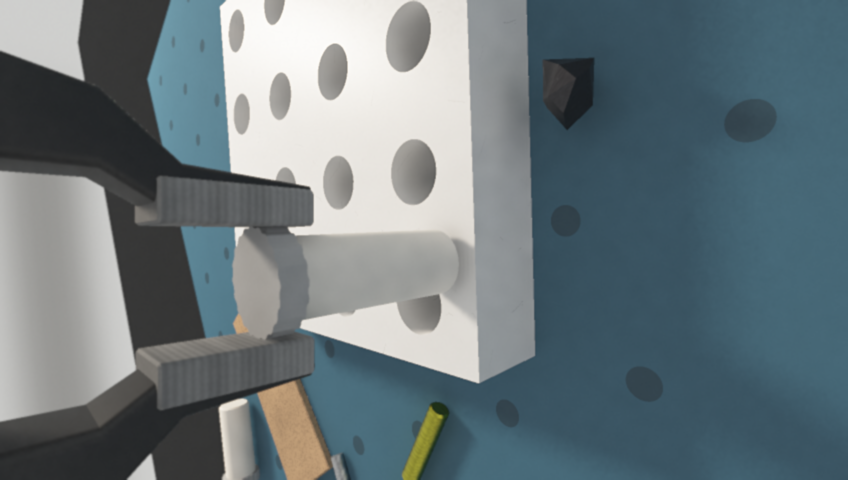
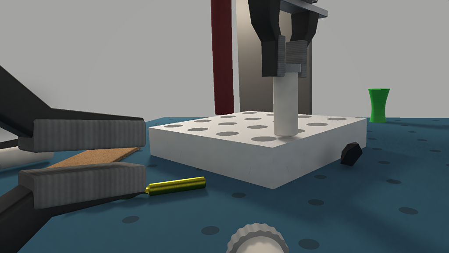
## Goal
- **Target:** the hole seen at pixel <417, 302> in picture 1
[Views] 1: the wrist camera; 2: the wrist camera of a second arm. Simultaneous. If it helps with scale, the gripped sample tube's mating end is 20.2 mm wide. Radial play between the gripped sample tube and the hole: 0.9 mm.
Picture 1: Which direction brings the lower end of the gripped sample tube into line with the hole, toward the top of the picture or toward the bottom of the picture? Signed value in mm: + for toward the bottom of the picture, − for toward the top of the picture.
12

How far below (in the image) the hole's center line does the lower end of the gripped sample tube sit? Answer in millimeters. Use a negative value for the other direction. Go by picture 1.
-12

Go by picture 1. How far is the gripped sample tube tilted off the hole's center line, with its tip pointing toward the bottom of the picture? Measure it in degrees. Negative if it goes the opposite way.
1

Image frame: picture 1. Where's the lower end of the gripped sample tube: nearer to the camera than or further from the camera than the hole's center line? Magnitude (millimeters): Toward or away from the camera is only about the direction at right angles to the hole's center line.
nearer, 15 mm

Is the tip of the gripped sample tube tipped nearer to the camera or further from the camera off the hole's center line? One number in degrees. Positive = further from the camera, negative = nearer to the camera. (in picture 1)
-1

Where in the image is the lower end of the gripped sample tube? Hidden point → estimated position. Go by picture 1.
(436, 261)

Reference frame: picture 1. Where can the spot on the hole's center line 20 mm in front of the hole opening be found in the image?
(371, 313)

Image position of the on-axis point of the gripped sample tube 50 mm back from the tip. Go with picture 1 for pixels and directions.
(287, 279)

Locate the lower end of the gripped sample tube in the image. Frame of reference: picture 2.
(286, 134)

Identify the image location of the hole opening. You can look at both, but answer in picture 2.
(263, 138)

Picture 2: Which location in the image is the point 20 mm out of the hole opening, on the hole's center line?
(263, 115)

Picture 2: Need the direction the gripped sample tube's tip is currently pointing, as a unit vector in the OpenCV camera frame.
[0.04, 0.99, 0.13]

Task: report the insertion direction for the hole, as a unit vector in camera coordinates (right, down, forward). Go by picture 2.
[0.05, 0.99, 0.16]

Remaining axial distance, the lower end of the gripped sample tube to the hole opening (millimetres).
2 mm

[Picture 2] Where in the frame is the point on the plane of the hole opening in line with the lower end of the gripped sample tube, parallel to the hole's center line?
(286, 137)

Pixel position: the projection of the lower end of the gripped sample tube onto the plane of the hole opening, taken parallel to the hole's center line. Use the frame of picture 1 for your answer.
(441, 260)
